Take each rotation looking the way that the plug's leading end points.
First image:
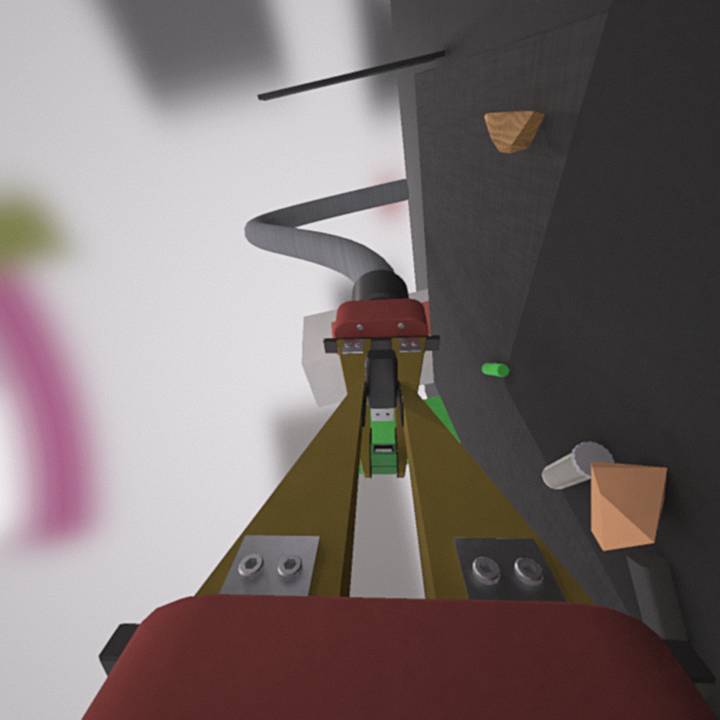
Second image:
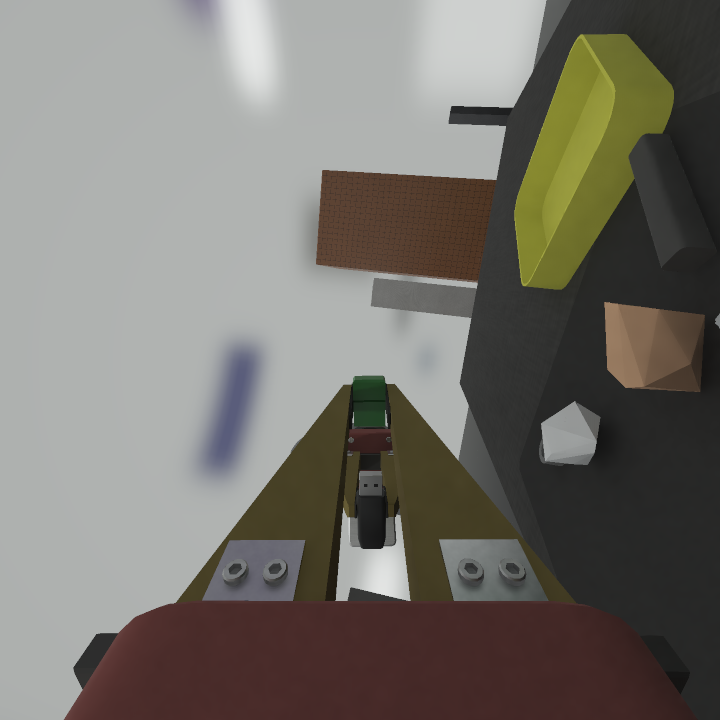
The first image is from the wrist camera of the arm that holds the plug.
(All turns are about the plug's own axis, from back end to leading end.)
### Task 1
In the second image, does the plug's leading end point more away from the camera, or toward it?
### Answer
toward

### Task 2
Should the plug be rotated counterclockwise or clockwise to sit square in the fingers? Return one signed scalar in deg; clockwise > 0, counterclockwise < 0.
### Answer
0
